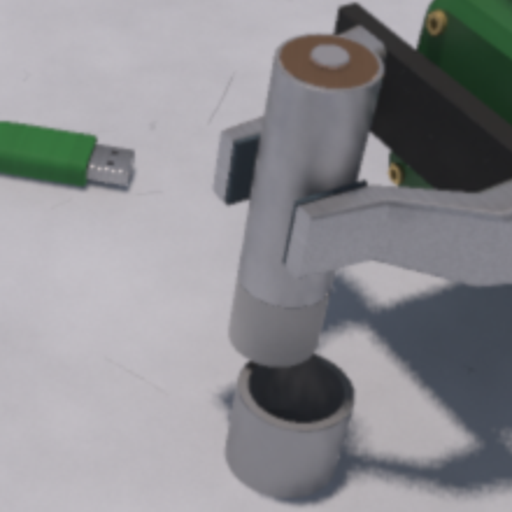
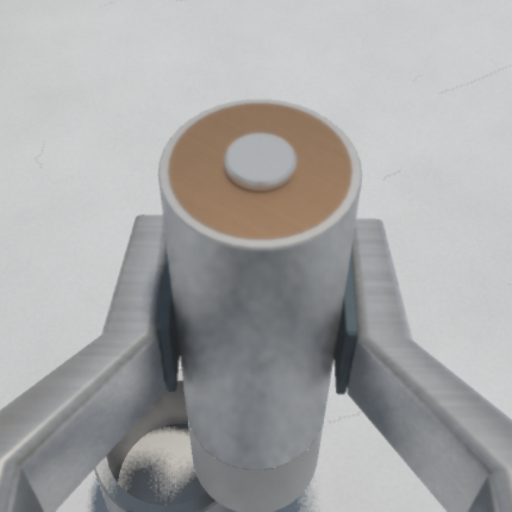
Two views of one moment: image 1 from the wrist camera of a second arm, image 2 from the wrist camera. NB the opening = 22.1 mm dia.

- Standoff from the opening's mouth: 0.0026 m
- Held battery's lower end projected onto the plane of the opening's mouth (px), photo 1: (271, 345)
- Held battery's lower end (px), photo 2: (255, 449)
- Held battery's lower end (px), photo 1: (272, 336)

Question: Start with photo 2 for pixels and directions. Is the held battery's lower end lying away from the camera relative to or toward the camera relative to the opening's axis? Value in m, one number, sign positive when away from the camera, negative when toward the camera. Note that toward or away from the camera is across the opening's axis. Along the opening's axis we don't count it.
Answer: -0.0045

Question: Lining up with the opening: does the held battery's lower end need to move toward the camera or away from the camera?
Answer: Away

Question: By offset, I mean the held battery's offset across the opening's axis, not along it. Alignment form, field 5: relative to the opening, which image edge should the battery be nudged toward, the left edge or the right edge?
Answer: Left edge

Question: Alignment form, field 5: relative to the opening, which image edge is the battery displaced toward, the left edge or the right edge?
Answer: Right edge
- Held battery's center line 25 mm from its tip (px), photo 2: (256, 377)
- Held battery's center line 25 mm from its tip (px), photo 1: (290, 250)

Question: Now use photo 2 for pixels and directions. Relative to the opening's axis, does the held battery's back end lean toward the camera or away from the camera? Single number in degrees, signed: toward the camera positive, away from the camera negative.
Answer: 0
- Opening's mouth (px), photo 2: (170, 439)
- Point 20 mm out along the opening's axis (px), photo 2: (161, 383)
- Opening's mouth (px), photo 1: (296, 388)
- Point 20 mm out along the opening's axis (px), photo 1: (311, 321)
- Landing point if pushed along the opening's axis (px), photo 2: (255, 456)

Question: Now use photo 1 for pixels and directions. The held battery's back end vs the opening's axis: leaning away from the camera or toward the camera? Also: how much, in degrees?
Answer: 0°

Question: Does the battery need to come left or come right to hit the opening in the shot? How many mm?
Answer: Right, 7.7 mm

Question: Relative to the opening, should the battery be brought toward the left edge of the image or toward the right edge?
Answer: It should be brought toward the right edge.
